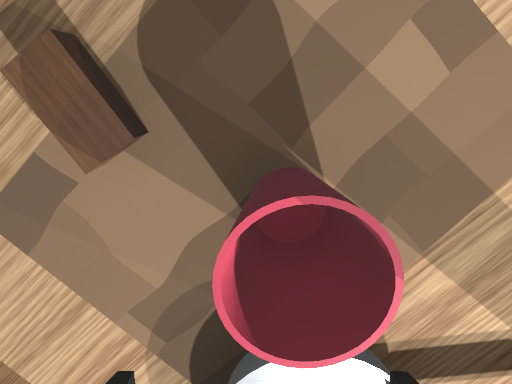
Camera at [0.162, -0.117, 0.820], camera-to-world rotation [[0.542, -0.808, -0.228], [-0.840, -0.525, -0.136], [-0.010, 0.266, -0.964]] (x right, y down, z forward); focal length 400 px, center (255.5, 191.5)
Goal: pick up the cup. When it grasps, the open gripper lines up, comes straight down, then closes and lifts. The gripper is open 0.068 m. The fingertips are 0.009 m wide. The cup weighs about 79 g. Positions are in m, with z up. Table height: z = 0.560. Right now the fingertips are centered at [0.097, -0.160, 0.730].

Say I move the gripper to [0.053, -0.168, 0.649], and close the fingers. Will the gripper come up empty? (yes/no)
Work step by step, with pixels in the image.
Open fingertips: [159, 332] and [297, 332]
Their height above the table: 0.089 m
Way in: a finger hits the cup at [311, 360].
Answer: yes

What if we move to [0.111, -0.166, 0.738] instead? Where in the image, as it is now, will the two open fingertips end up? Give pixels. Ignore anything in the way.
[176, 376] and [455, 376]

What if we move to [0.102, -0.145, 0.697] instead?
[133, 283] and [333, 282]

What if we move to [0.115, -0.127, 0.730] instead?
[53, 271] and [328, 271]

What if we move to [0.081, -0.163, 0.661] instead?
[171, 298] and [323, 298]

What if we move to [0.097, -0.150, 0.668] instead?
[161, 264] and [324, 263]
